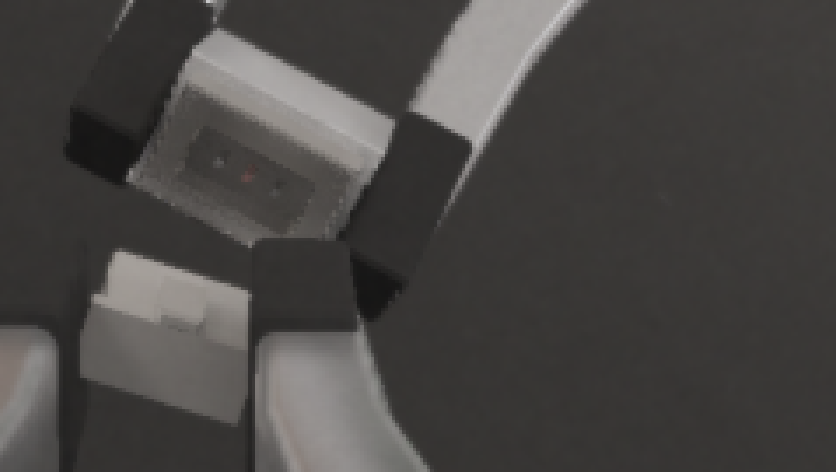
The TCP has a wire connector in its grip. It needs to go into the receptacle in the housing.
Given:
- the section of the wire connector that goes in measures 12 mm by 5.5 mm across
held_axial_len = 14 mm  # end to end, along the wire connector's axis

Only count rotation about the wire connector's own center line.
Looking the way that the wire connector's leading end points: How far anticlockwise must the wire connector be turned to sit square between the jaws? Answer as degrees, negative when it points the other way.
18
